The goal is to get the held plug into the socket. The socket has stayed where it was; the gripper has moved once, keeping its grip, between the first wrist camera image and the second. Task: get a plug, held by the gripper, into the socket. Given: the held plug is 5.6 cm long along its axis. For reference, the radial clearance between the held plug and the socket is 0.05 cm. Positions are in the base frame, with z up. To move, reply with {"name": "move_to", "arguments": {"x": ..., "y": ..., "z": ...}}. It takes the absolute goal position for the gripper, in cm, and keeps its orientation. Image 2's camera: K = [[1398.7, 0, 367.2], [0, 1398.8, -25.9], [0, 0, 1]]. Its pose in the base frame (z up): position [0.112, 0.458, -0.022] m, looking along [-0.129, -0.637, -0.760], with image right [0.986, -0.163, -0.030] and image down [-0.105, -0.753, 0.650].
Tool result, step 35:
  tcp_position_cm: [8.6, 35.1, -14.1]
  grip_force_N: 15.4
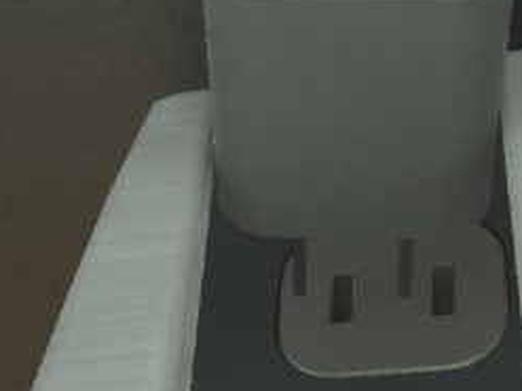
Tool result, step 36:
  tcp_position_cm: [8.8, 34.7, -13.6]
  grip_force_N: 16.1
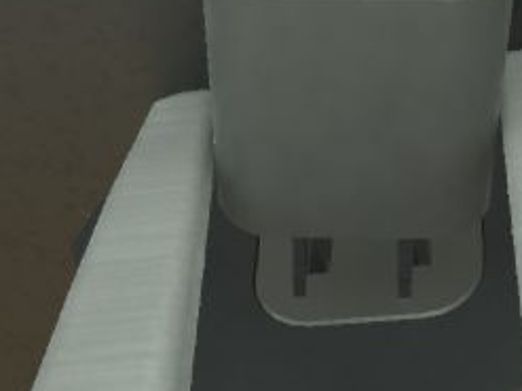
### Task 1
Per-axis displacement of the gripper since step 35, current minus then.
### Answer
[0.2, -0.4, 0.5]
